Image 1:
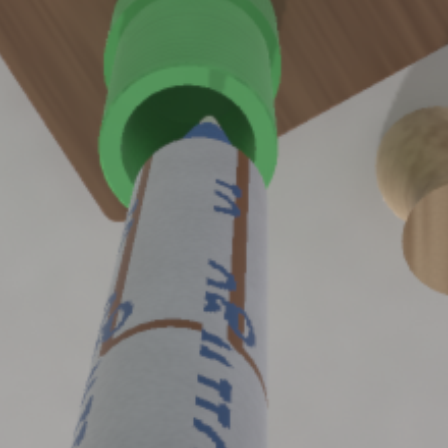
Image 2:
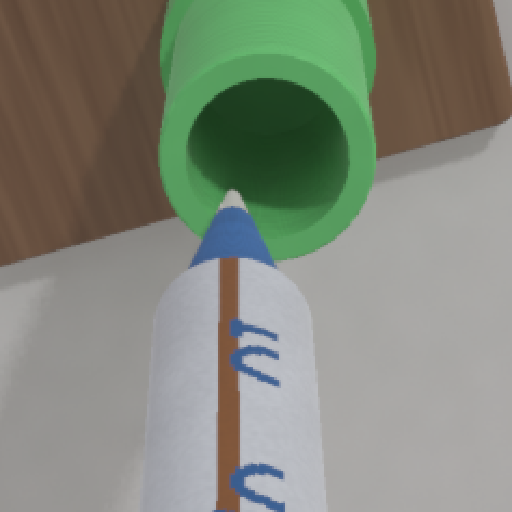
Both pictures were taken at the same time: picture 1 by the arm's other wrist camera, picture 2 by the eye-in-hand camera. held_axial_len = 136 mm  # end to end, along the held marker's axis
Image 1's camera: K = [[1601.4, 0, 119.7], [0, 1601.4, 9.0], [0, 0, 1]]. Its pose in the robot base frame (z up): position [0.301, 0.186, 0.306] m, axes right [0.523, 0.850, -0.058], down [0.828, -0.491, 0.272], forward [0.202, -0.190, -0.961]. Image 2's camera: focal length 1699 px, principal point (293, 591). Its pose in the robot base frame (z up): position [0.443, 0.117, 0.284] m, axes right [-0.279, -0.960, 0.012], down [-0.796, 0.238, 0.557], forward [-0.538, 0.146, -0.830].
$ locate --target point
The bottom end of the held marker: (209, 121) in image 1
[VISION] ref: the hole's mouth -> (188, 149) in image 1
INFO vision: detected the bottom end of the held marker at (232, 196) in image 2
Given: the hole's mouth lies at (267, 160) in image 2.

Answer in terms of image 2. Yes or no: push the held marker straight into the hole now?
No. Swing the held marker's tail end 3° toward the camera, pivoting on its leading end. Shift the held marker 4.2 mm right and 4.2 mm toward the camera. Then slide it straight in.
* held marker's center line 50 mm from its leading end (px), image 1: (194, 245)
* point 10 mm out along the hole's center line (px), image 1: (186, 173)
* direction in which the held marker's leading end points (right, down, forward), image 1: [0.09, -0.23, 0.97]
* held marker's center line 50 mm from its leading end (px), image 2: (233, 402)
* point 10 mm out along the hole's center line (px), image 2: (267, 189)
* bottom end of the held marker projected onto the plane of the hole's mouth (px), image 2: (232, 191)
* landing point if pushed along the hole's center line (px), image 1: (209, 117)
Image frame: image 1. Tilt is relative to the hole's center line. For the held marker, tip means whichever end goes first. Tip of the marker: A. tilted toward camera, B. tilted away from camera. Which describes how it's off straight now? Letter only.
B
